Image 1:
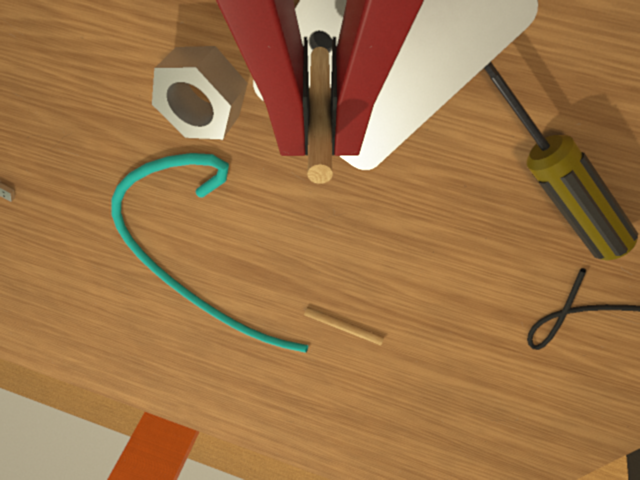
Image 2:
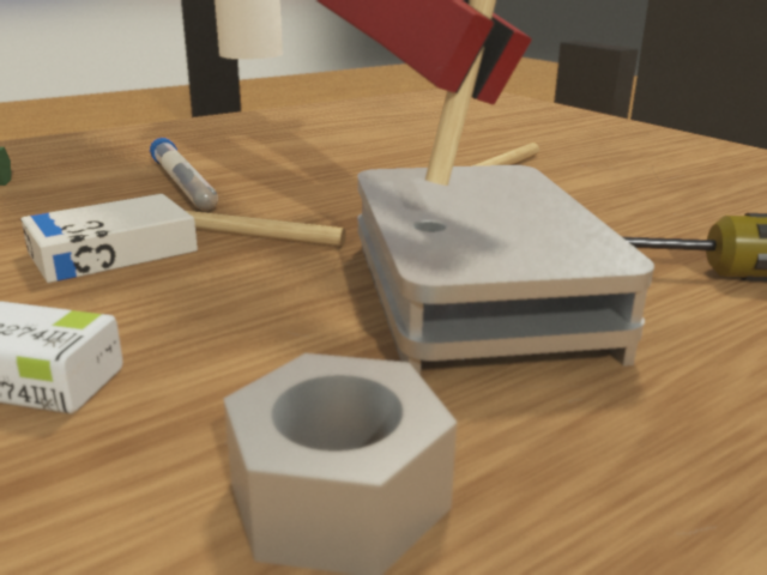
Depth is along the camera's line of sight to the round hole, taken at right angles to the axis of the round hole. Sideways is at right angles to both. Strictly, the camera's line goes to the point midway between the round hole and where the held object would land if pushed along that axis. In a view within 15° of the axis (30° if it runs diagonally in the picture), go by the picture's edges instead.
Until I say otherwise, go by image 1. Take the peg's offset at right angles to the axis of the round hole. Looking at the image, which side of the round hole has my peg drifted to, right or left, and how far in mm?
Right, 2.2 mm

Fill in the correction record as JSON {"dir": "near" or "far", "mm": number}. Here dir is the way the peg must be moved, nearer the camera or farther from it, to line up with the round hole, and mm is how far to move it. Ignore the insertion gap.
{"dir": "far", "mm": 2.9}

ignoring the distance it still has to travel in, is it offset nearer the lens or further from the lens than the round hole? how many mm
nearer the lens, 2.9 mm

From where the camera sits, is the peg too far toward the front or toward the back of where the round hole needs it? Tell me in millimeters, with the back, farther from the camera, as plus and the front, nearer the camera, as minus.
-2.9 mm

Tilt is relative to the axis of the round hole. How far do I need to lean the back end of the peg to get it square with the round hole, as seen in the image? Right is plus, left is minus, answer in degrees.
-15°

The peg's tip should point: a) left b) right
b

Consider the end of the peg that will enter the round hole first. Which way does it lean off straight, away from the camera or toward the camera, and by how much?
Away from the camera, 9°

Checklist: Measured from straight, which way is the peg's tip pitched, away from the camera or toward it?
The tip is pitched 9° away from the camera.
